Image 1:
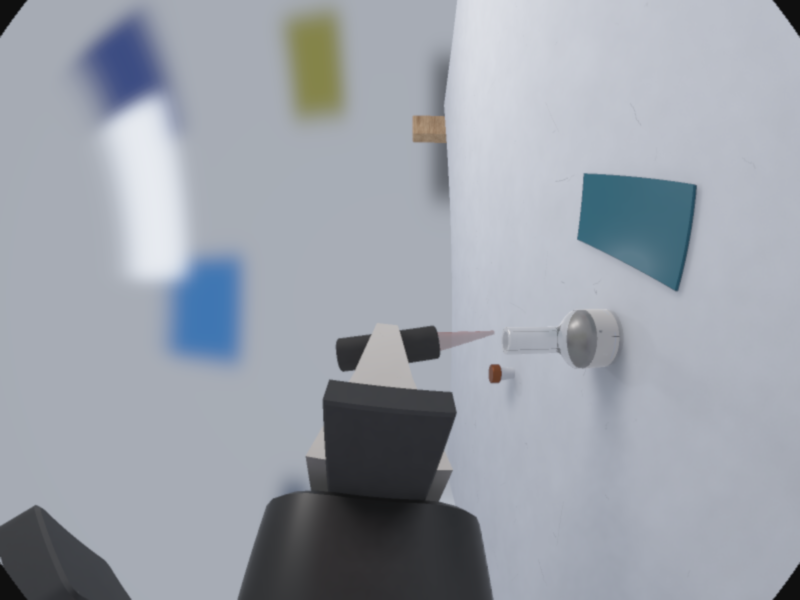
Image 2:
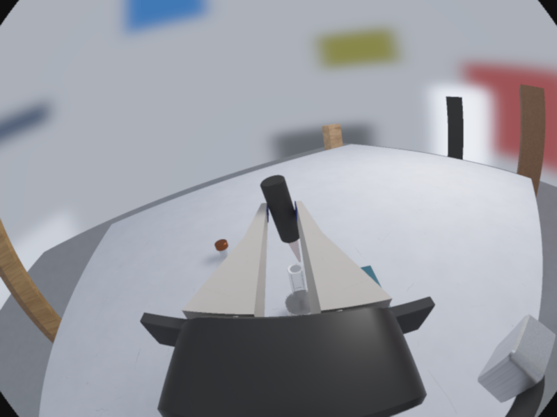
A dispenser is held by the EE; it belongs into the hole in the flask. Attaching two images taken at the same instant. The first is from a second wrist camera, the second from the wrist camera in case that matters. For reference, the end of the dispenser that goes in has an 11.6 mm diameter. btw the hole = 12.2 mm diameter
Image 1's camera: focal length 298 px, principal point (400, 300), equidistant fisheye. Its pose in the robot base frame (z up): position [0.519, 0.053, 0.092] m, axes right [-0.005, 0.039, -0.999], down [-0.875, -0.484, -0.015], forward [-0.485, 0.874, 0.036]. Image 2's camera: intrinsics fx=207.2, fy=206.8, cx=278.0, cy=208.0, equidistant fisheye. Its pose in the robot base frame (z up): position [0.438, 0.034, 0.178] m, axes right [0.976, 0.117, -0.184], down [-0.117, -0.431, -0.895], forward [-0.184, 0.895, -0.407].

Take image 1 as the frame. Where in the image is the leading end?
(493, 332)
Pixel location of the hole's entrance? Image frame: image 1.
(505, 340)
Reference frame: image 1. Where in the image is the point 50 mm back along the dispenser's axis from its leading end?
(414, 345)
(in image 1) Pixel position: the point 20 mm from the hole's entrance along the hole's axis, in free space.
(475, 341)
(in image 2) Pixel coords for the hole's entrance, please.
(295, 268)
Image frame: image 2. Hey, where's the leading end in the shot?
(300, 261)
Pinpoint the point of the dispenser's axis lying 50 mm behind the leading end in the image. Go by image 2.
(287, 224)
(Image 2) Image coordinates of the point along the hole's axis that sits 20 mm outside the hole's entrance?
(292, 254)
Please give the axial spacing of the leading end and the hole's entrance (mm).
9 mm
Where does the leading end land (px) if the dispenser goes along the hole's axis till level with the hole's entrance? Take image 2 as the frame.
(301, 267)
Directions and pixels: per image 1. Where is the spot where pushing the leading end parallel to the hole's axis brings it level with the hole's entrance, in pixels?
(506, 332)
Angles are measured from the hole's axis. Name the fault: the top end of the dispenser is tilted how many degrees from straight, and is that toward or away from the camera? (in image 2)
7.3 degrees toward the camera
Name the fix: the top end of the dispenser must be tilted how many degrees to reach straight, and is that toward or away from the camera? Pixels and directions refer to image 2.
7.3 degrees away from the camera
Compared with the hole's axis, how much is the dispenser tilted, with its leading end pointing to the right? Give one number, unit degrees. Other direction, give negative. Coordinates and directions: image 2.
+6.5
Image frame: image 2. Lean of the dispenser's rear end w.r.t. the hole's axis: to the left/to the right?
left
